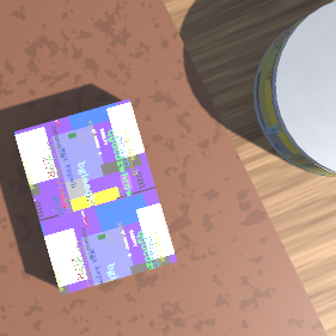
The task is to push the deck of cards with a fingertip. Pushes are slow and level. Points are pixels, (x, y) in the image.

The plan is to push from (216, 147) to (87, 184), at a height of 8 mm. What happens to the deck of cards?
It slides, and turns counterclockwise by about 20° (seen from above).
